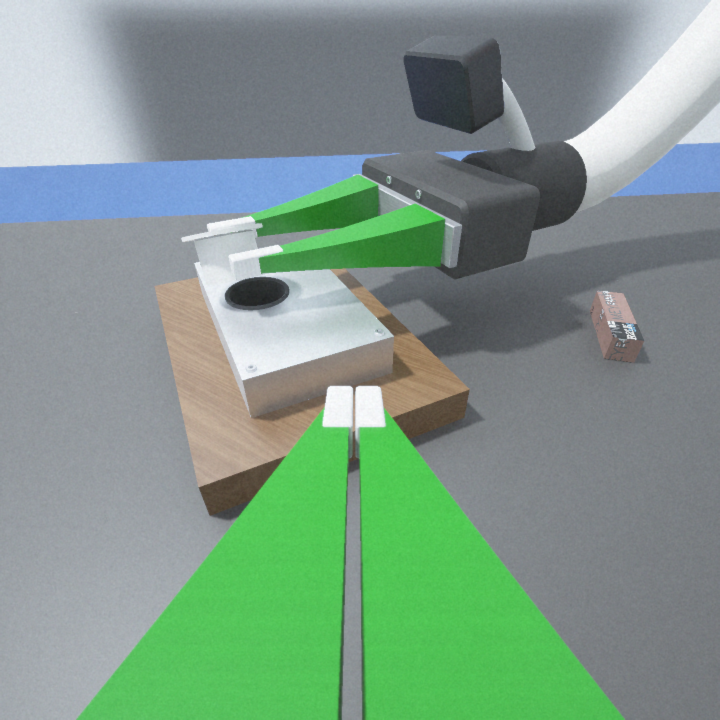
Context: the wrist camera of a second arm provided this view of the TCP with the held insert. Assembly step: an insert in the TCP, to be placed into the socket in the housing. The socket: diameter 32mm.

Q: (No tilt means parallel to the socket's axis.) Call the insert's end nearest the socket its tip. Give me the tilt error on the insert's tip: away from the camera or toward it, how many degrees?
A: Toward the camera, 21.5°
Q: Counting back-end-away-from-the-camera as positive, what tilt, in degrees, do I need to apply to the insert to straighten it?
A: -21.5 degrees
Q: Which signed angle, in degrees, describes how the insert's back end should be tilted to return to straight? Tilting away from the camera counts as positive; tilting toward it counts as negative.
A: -21.5°
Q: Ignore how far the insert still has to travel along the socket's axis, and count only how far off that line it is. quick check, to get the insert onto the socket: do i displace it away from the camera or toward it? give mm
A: away from the camera, 1.9 mm
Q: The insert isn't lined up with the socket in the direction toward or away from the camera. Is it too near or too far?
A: Too near
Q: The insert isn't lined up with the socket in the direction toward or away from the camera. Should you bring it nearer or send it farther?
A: Farther
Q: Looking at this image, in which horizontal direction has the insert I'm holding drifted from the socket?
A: To the left.
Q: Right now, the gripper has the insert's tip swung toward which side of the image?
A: Right
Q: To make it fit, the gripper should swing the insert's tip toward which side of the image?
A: Left
